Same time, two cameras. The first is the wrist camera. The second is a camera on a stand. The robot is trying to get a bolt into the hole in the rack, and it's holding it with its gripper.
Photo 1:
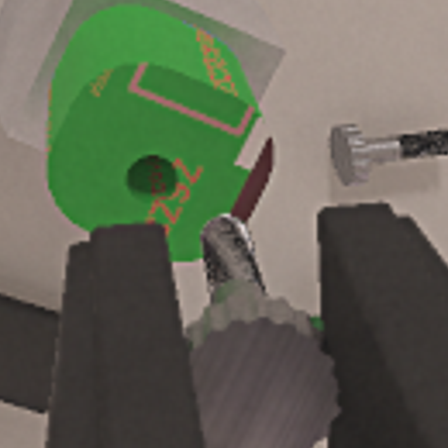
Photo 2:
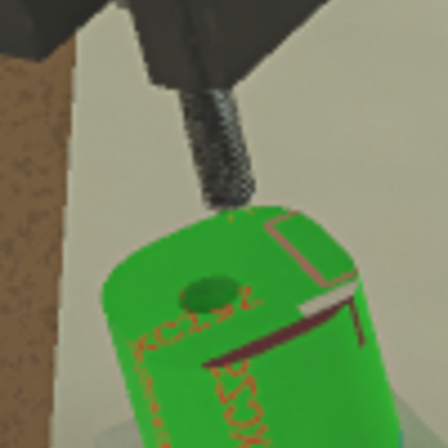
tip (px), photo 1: [225, 237]
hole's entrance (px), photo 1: [152, 179]
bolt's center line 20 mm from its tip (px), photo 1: [252, 361]
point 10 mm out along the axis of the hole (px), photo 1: [161, 232]
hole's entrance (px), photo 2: [208, 294]
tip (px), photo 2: [230, 199]
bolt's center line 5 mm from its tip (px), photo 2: [218, 148]
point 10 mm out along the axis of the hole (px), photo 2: [181, 200]
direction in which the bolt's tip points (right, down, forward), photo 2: [0.23, 0.94, 0.26]
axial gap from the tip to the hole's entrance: 0.0115 m
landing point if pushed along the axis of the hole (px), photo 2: [261, 308]
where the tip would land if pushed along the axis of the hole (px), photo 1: [208, 176]
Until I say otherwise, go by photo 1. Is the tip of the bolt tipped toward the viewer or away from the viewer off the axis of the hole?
away
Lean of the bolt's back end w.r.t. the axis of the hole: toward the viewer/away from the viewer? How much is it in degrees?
toward, 6.5°
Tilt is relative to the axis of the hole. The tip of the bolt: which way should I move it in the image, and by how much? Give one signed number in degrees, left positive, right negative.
2.0°
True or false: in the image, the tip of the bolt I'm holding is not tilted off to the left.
True
